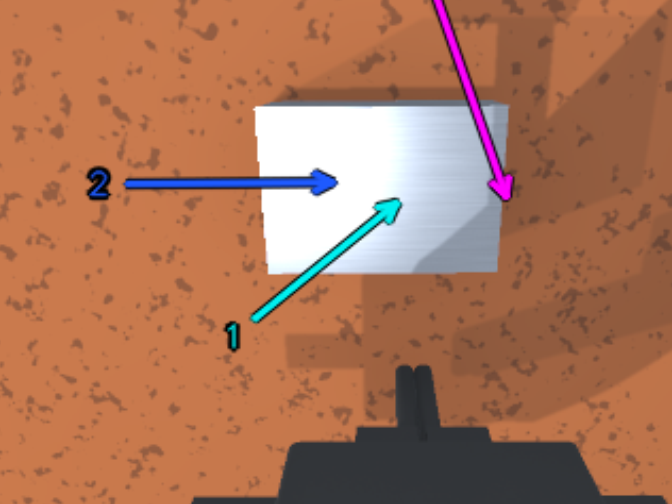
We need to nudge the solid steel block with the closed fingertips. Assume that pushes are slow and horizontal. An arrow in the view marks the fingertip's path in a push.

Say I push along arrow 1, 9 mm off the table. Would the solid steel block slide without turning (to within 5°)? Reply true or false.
true
